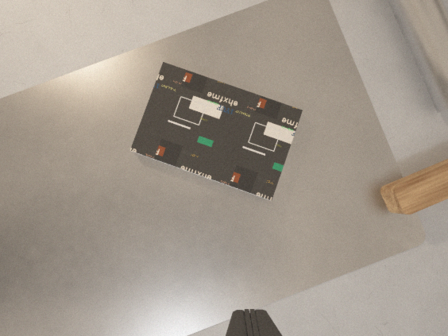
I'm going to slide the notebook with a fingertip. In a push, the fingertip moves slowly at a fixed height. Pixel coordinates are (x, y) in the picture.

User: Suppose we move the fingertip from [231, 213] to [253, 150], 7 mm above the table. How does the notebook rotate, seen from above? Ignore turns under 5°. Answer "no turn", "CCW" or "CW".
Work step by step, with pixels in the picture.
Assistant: In the picture, it goes mostly up.
The center of mass is at [216, 131].
The push's line passes right of the center of mass.
Pushing up, right of the center of mass, turns it counterclockwise.
Answer: CCW
